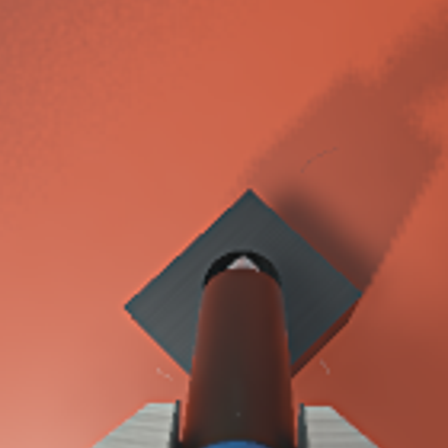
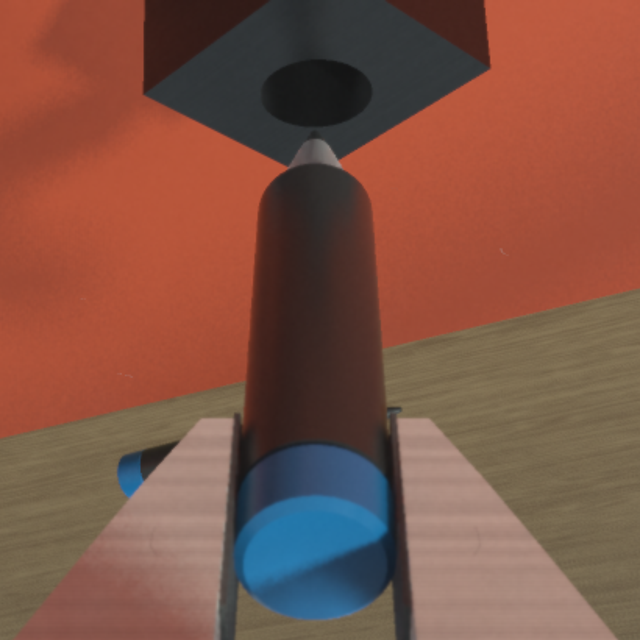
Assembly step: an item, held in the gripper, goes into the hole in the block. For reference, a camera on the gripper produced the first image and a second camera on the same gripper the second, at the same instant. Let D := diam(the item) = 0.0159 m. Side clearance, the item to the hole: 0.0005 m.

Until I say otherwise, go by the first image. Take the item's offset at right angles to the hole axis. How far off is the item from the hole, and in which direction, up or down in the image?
6.2 mm up
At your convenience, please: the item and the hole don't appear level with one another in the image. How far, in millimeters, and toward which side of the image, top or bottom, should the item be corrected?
Toward the bottom, 6.2 mm
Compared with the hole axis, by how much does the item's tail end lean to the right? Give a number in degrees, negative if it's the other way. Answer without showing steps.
+0.9
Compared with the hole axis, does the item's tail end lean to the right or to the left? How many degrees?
right, 0.9°
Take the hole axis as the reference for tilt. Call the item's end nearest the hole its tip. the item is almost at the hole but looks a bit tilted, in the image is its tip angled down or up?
its tip is angled up.
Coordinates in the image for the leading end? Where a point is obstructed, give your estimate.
x=243, y=257
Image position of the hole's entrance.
x=242, y=288
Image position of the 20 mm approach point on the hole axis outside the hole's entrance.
x=238, y=270
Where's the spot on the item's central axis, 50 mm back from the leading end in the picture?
x=241, y=358
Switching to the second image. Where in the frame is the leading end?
x=315, y=134
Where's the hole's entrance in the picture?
x=316, y=94
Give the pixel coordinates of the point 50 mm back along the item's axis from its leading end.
x=315, y=301
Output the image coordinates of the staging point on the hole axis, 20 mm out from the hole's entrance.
x=321, y=210
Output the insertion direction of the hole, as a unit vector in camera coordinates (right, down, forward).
[-0.03, -0.93, 0.37]
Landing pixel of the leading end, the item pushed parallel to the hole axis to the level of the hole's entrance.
x=314, y=118
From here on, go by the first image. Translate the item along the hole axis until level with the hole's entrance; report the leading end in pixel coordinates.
x=244, y=260
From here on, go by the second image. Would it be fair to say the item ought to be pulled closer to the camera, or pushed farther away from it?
pulled
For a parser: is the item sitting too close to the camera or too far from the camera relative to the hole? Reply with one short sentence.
It is too far from the camera.
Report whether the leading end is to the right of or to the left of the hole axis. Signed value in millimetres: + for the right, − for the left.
-0.4
